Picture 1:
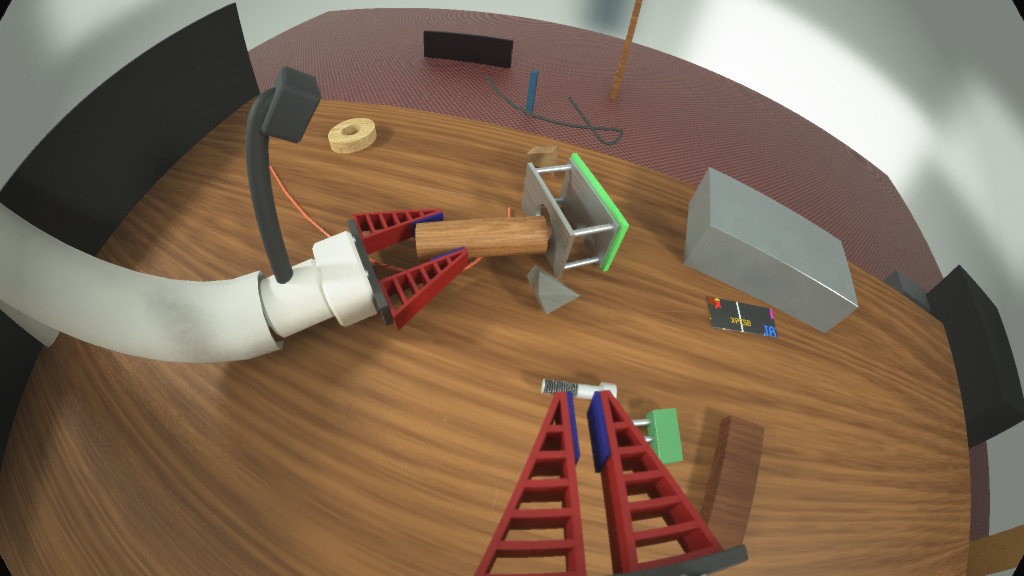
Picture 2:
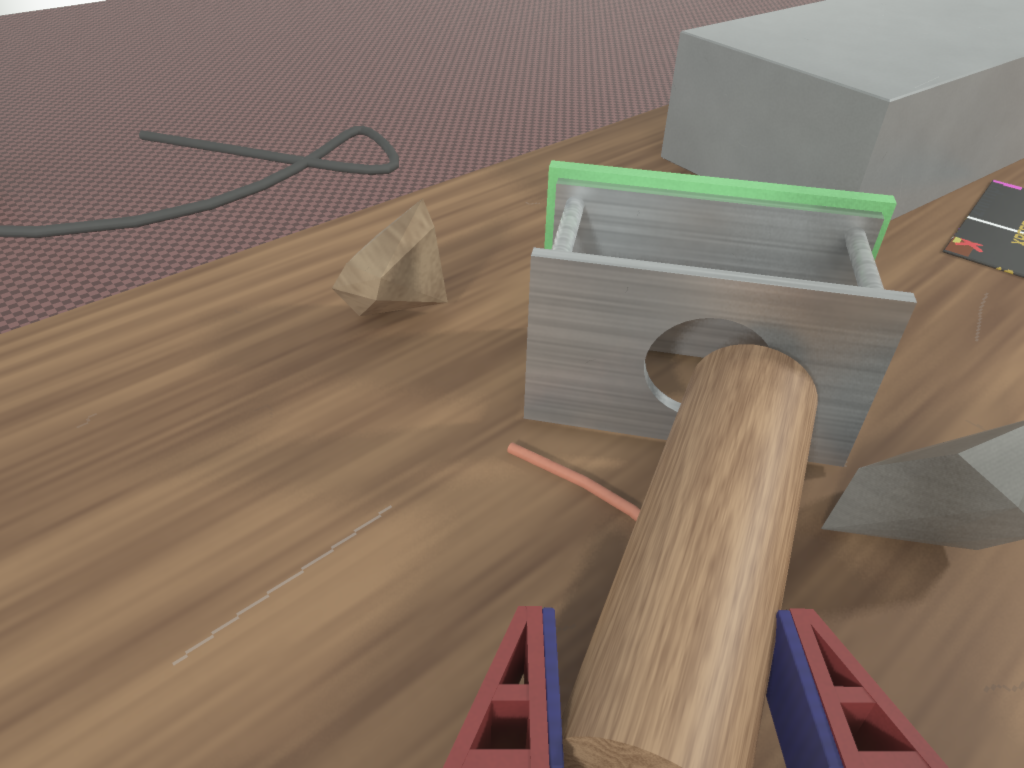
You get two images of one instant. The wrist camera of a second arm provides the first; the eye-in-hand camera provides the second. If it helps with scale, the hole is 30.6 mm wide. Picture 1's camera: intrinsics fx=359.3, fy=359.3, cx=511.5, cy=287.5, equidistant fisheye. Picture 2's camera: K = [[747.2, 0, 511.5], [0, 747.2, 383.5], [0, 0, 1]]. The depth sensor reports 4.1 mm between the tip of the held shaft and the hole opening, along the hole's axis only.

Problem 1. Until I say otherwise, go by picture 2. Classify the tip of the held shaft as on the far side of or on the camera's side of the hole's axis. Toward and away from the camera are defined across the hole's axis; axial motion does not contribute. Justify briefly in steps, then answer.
Picture 2: tip at (751, 395), hole at (707, 370)
Picture 1: tip at (543, 234), hole at (543, 221)
Let g be the gap along the axis, d the offset away from picture 2's camera, and s the offset to the right in picture 2
s ≈ 9.8 mm
In picture 2 it looks 5.9 mm out along the axis: 0.62 g + 0.79 d - 0.03 s = 5.9
In picture 1 it looks 1.9 mm out along the axis: 0.93 g + 0.21 d - 0.3 s = 1.9
Solving: g = 4.2 mm, d = 4.6 mm
Answer: Far side
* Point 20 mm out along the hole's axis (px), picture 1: (519, 226)
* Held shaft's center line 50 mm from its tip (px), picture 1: (479, 237)
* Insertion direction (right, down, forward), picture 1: [0.94, -0.23, 0.25]
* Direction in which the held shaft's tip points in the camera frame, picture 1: [0.99, -0.07, 0.12]
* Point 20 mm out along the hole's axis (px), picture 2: (708, 425)
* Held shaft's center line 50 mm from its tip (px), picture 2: (706, 555)
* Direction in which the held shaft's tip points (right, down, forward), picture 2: [0.39, -0.61, 0.69]
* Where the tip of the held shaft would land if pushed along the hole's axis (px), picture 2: (750, 384)
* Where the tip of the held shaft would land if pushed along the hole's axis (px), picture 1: (548, 233)
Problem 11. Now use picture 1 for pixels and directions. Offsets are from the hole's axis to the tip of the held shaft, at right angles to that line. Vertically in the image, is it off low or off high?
Low
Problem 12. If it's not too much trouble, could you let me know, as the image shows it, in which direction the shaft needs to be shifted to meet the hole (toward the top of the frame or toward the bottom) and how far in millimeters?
Toward the top of the frame, 9.7 mm
